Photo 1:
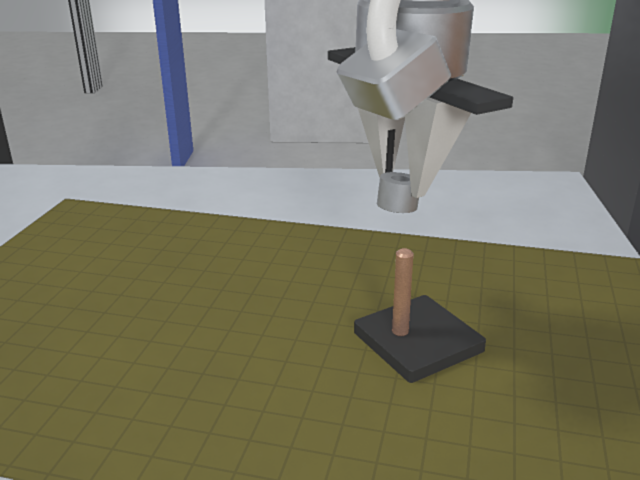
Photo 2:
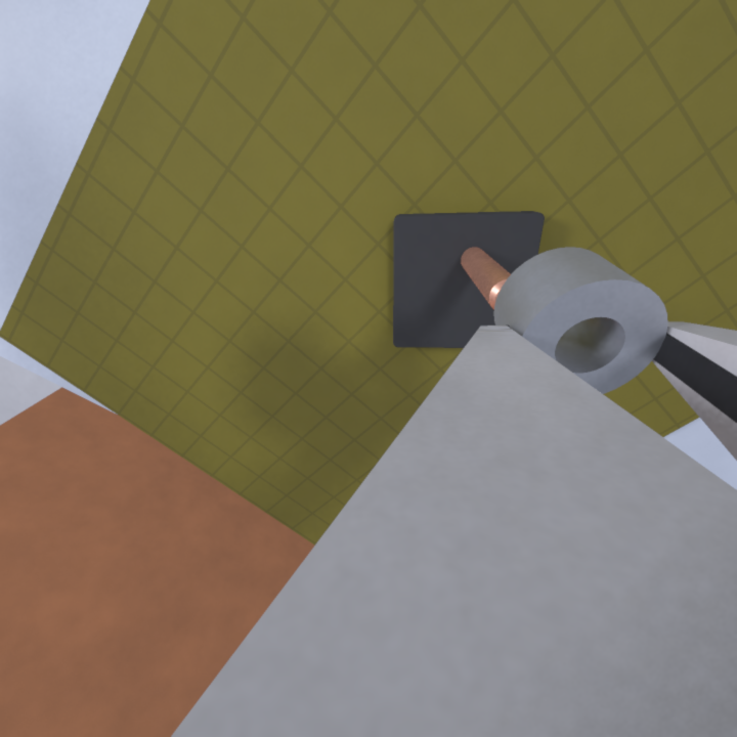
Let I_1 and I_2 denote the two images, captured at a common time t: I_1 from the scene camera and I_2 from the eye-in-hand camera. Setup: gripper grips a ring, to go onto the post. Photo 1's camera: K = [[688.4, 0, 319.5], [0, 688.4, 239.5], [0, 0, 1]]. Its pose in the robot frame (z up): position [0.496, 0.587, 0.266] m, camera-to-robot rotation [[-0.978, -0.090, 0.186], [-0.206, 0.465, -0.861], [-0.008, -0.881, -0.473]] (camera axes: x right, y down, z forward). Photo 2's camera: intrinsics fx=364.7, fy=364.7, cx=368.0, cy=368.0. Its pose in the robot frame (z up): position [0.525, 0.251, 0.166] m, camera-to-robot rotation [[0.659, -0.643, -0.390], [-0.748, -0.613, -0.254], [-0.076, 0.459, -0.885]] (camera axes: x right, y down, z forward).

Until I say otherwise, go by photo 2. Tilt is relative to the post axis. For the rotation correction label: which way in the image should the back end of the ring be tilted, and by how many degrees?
Left, 2°
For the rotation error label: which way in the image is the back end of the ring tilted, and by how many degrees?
Right, 2°
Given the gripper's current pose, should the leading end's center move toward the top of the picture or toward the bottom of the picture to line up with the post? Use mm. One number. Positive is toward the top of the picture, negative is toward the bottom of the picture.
-8.7
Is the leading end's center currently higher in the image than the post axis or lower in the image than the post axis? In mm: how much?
higher, 8.7 mm
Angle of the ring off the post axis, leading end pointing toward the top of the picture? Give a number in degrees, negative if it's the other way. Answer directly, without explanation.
+8
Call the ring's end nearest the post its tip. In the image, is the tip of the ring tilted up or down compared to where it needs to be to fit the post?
up
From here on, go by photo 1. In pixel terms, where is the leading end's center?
(396, 206)
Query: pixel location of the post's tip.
(404, 251)
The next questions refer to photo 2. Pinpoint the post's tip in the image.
(508, 298)
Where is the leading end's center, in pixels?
(552, 304)
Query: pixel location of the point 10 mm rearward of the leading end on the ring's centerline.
(571, 326)
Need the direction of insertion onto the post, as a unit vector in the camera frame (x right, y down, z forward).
[0.08, -0.46, 0.89]
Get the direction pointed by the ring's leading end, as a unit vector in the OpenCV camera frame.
[0.04, -0.57, 0.82]
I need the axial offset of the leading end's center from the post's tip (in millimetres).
34.3 mm
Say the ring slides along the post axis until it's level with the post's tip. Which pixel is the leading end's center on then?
(509, 269)
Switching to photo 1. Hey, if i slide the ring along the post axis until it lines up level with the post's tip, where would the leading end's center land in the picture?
(394, 255)
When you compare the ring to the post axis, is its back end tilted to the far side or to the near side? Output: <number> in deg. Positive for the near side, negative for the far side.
-6
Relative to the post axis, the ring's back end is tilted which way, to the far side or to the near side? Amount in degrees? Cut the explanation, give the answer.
far side, 6 degrees
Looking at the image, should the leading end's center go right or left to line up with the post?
right
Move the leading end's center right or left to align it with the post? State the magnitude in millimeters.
right, 6.3 mm
